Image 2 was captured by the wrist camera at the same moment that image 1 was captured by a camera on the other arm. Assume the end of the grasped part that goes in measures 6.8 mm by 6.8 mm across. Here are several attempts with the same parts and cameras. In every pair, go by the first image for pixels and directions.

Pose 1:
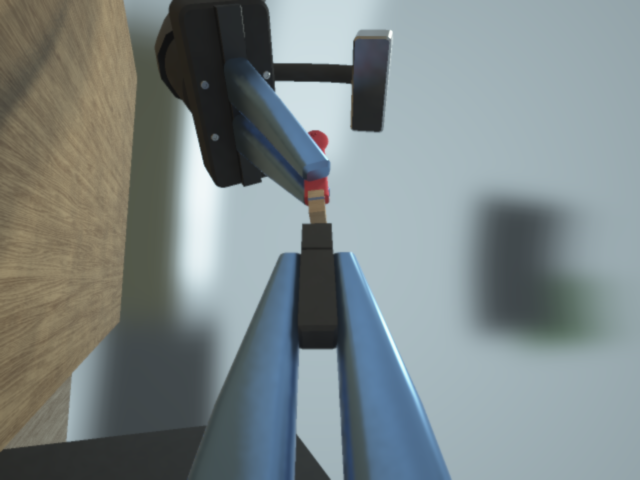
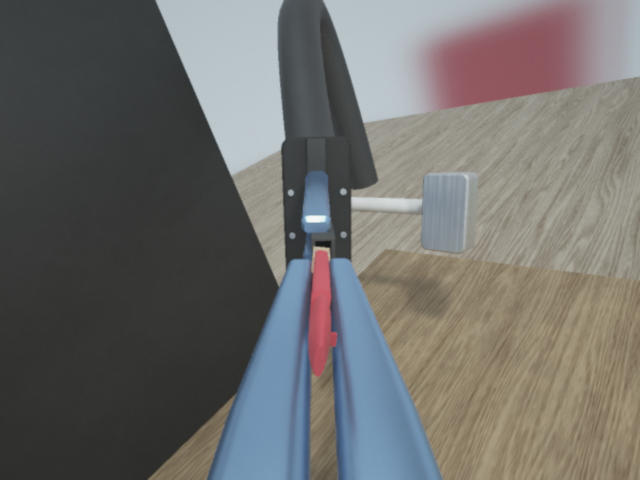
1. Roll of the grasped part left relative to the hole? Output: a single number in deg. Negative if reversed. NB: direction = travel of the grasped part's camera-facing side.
7
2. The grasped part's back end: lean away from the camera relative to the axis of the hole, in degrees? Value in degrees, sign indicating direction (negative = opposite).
0
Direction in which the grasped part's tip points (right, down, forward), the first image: [0.03, 0.64, -0.77]

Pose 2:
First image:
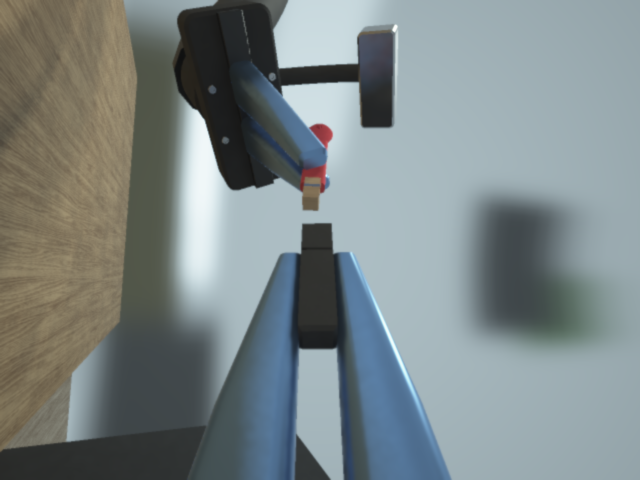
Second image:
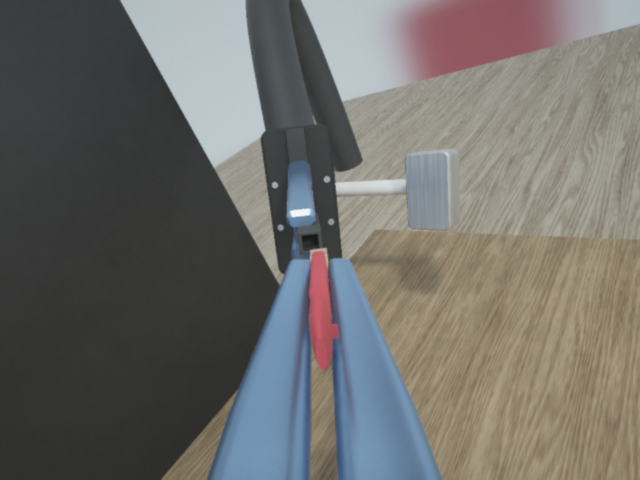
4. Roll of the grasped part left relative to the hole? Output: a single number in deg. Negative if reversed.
-2
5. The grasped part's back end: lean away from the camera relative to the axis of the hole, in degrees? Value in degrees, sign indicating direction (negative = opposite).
2
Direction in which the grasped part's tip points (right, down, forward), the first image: [-0.05, 0.62, -0.78]

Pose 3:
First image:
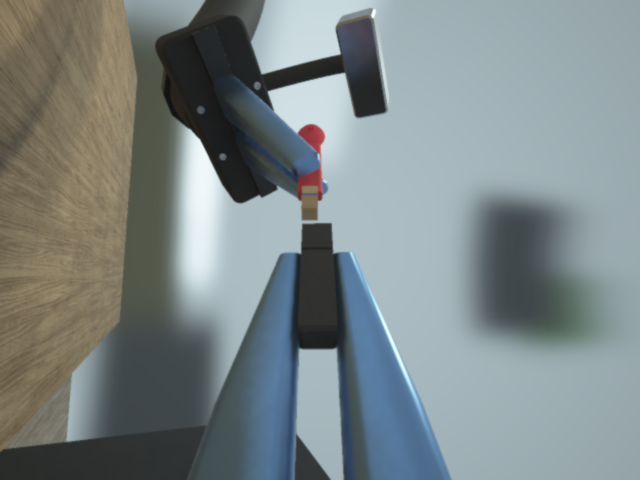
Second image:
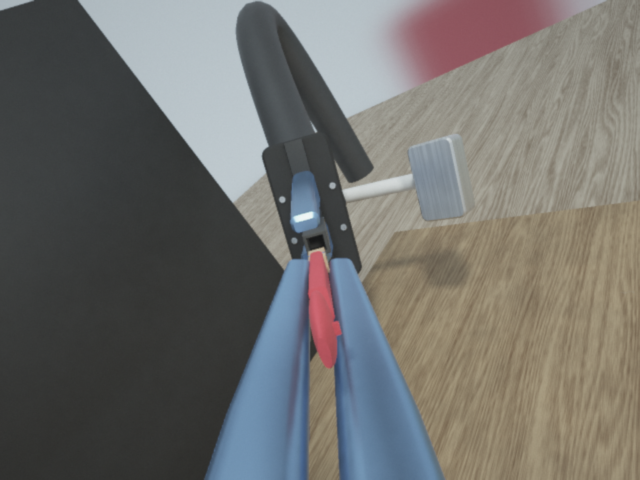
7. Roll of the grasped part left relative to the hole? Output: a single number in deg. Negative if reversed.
0
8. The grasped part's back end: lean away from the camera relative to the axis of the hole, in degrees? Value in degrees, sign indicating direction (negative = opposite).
-1
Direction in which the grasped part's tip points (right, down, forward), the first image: [0.01, 0.66, -0.75]

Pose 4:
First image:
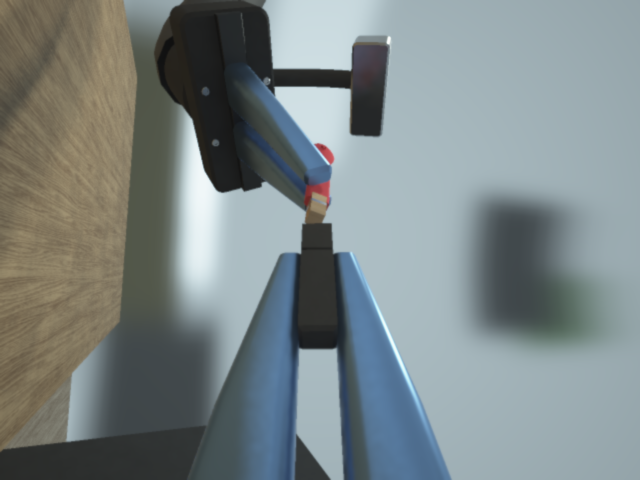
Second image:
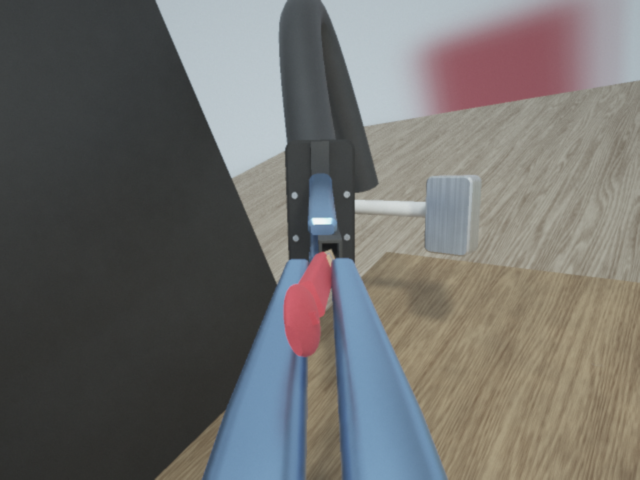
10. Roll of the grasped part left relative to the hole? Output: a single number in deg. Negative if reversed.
-22
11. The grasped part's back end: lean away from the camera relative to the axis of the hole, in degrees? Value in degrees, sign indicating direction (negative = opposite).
6
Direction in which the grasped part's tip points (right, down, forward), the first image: [-0.04, 0.56, -0.82]

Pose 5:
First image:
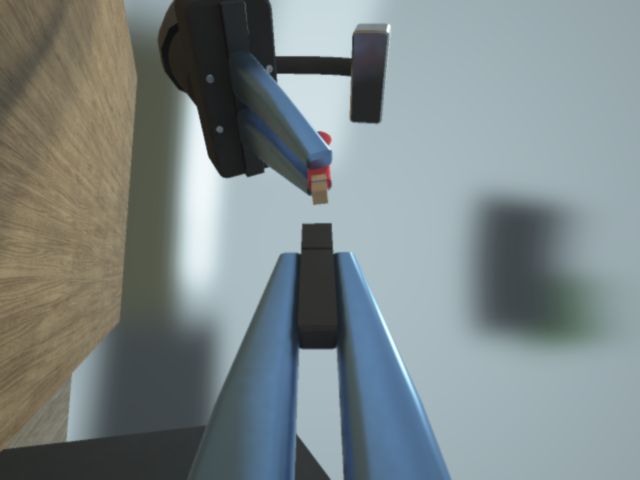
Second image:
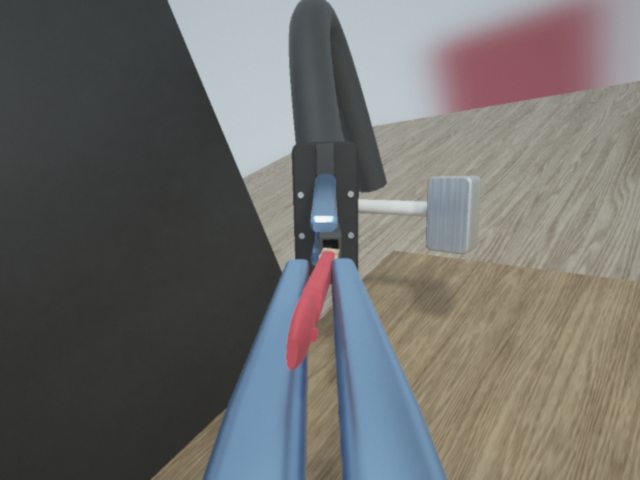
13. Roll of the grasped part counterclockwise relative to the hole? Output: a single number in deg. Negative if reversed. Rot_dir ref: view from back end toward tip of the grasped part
-6
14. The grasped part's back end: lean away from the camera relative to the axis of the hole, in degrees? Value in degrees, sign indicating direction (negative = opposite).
6
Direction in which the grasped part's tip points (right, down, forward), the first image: [0.01, 0.57, -0.82]

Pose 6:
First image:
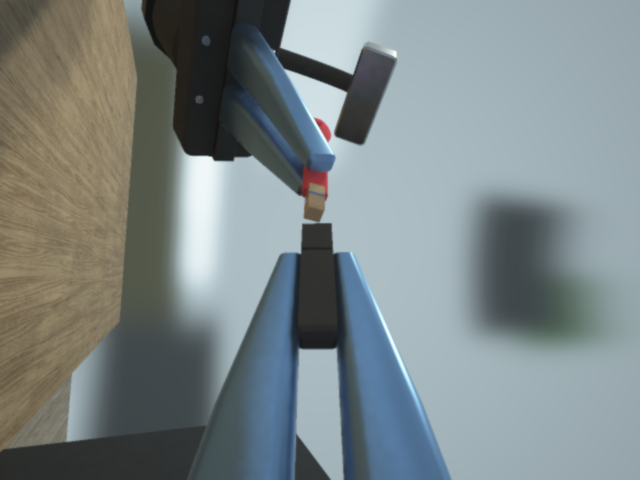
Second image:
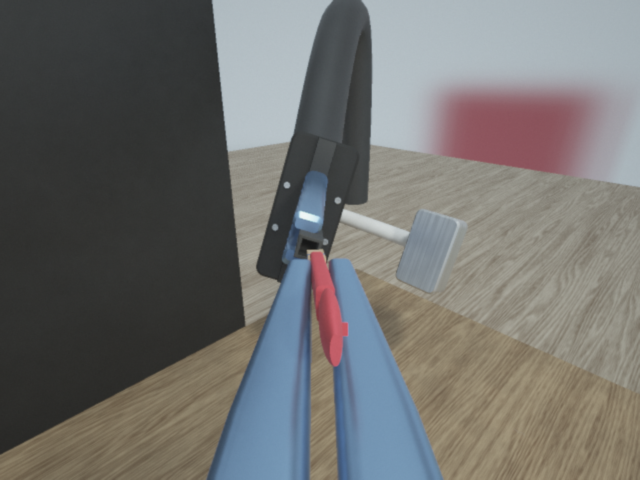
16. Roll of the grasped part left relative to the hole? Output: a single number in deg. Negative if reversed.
-18
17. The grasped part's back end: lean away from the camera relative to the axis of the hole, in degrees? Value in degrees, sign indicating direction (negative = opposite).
-2
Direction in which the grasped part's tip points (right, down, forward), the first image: [-0.02, 0.67, -0.74]
